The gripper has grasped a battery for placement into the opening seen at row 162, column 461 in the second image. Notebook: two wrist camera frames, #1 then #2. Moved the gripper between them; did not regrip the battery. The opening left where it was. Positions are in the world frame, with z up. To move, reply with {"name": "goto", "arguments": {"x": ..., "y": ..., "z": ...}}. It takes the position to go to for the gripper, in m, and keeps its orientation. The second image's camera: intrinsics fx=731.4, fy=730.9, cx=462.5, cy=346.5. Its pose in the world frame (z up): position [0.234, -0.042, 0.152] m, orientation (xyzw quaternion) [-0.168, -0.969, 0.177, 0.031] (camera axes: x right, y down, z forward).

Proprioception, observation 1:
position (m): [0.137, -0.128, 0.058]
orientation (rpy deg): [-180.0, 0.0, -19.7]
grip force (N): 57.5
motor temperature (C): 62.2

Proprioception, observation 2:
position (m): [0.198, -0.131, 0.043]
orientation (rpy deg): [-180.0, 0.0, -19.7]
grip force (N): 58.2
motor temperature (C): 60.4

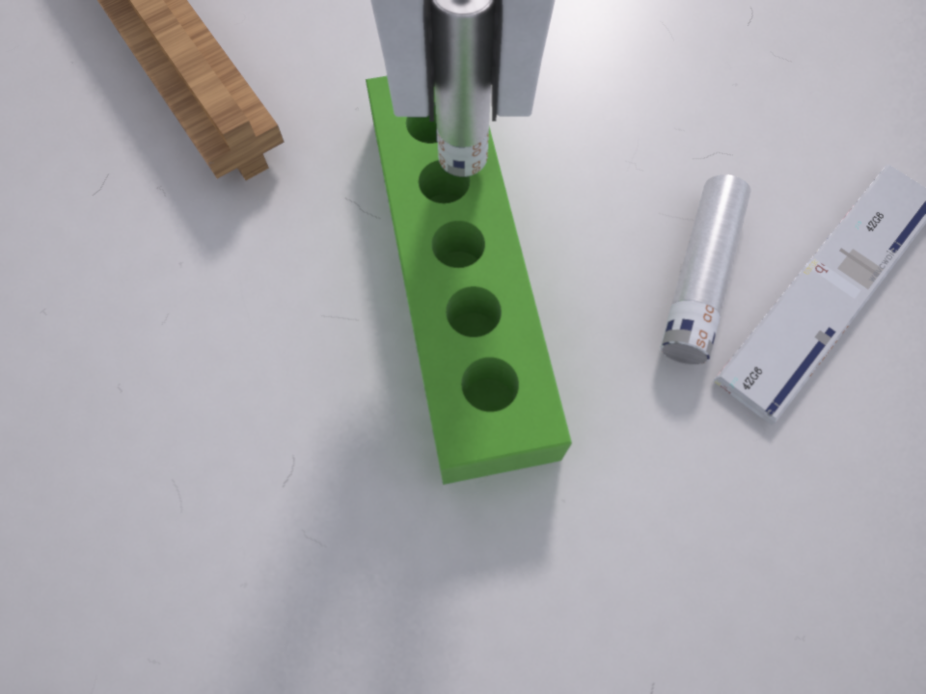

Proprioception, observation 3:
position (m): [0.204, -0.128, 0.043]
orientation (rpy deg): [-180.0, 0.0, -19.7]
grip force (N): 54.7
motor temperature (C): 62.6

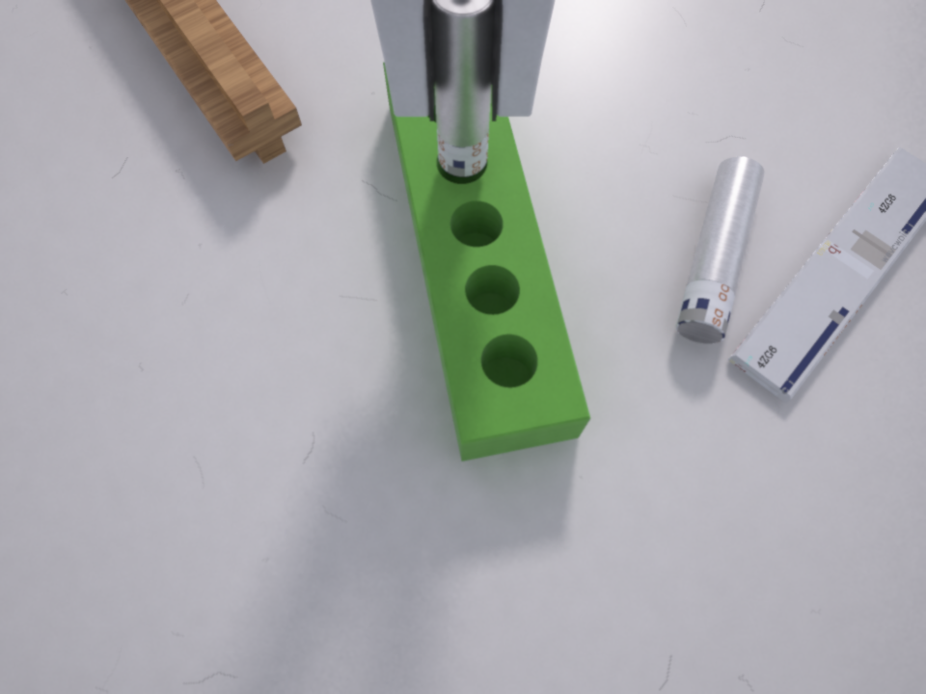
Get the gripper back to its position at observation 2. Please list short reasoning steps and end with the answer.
Now at [0.204, -0.128, 0.043]
Move by [-0.006, -0.003, 0.000]
x: 0.204 - 0.006 = 0.198
y: -0.128 - 0.003 = -0.131
z: 0.043 + 0.000 = 0.043
Answer: {"name": "goto", "arguments": {"x": 0.198, "y": -0.131, "z": 0.043}}
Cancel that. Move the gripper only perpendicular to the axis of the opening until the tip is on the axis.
{"name": "goto", "arguments": {"x": 0.204, "y": -0.129, "z": 0.043}}
